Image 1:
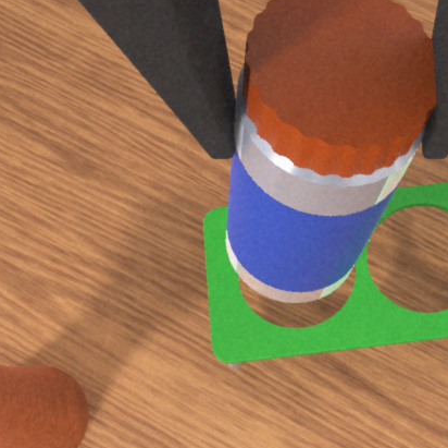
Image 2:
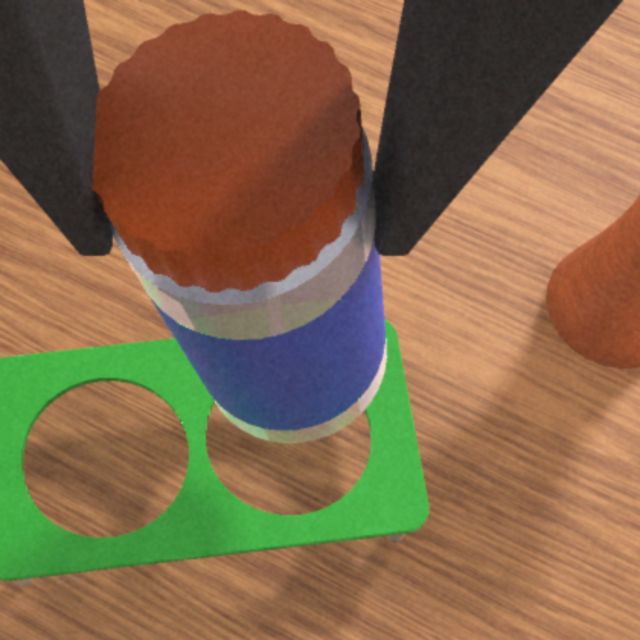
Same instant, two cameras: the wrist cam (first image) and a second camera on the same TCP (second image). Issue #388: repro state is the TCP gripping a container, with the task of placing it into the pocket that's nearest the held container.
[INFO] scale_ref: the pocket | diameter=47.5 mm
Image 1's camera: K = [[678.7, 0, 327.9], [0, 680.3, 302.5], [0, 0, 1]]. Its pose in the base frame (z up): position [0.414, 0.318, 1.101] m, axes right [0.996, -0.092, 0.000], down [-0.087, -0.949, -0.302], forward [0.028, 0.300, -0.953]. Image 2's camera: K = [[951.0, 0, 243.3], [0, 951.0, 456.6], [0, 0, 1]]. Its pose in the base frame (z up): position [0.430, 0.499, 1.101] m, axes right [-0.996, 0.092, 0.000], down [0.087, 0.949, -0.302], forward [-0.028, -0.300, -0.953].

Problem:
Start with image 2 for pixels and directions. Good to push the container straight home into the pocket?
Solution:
No. Swing the container's upper end 9.5° right and 3.2° away from the camera, pivoting on its leading end. Move the container 0.52 cm towards the camera. Then slide it straight in.
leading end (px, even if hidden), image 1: (291, 243)
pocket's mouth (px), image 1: (296, 271)
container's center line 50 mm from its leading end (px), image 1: (314, 167)
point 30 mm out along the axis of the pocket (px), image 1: (292, 242)
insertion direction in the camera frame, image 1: [0.00, 0.30, 0.95]
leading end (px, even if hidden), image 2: (294, 358)
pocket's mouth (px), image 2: (288, 434)
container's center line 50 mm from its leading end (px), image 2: (263, 264)
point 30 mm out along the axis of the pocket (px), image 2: (293, 396)
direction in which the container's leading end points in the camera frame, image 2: [0.17, 0.27, 0.95]
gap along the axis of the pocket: 4.19 cm
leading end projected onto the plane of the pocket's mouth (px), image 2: (287, 417)
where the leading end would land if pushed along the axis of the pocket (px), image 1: (297, 283)

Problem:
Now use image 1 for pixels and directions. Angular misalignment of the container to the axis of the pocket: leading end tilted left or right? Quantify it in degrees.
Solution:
left, 10.0°

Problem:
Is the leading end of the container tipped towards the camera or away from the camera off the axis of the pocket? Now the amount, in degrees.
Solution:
towards, 0.4°
